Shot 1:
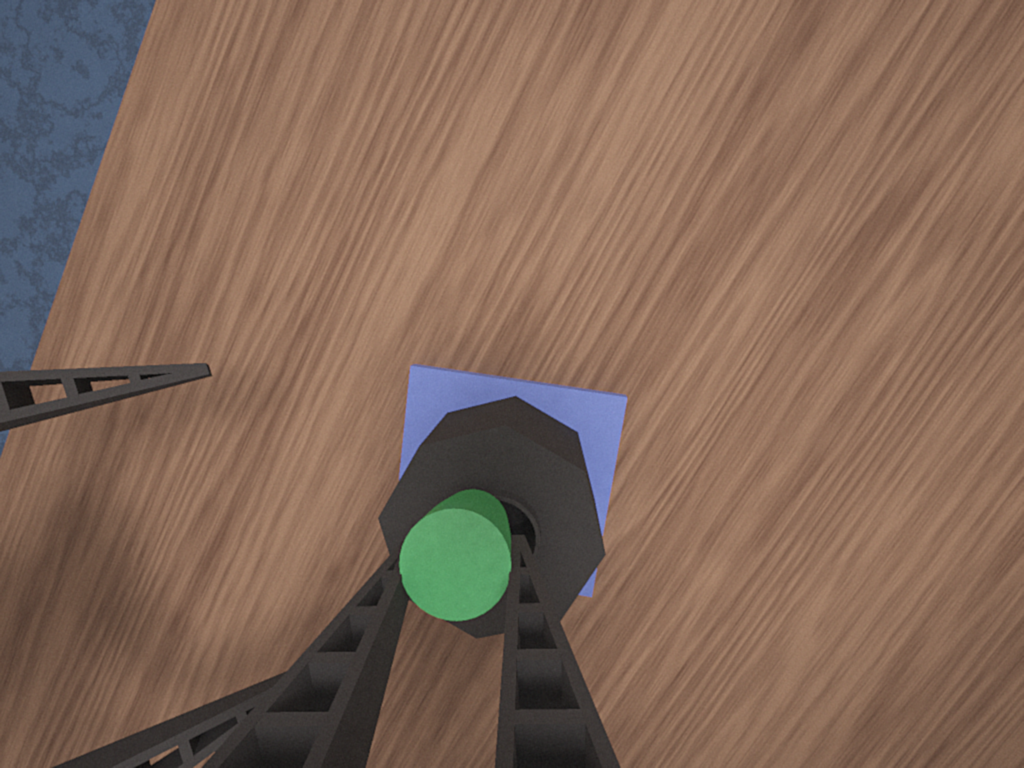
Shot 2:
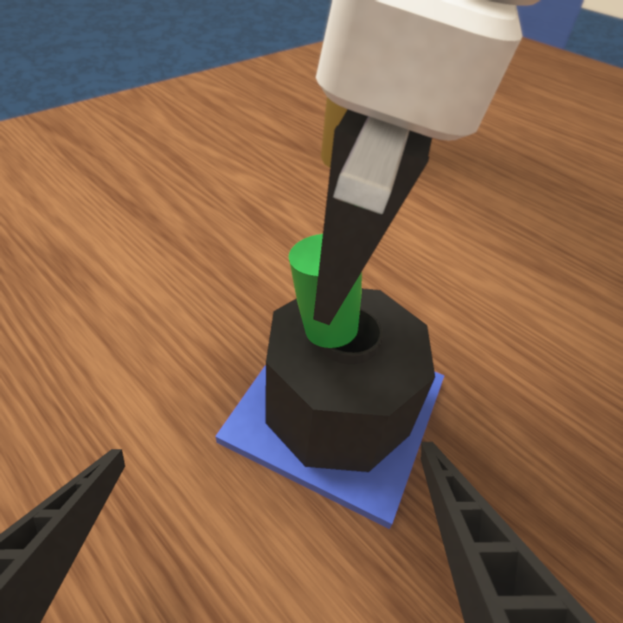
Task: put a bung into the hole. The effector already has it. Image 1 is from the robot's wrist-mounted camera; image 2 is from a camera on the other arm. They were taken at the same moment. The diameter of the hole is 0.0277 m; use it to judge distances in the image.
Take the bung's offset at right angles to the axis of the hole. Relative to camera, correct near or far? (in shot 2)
Far
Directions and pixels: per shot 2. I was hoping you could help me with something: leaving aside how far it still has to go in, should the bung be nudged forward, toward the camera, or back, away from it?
back
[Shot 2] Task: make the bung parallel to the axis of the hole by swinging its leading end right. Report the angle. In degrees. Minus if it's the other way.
-10
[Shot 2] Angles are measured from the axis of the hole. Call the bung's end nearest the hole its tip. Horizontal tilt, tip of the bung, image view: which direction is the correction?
Left
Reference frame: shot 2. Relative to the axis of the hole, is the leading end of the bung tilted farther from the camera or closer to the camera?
Closer
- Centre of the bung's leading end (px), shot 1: [472, 524]
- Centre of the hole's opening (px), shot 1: [495, 539]
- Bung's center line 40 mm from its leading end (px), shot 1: [455, 564]
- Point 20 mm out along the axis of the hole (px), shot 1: [488, 569]
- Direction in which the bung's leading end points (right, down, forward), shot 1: [0.04, 0.00, 1.00]
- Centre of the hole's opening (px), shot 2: [349, 328]
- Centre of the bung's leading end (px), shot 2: [331, 328]
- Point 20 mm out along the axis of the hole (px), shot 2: [355, 297]
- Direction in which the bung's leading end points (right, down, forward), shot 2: [0.09, 0.75, 0.66]
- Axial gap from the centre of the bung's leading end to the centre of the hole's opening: 4 mm
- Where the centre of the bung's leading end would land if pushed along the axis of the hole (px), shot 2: [330, 335]
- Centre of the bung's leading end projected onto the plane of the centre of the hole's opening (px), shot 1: [474, 519]
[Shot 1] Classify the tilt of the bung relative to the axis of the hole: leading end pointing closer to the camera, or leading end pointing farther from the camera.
Farther
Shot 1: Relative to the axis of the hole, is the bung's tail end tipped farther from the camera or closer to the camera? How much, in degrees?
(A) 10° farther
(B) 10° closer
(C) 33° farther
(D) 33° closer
B
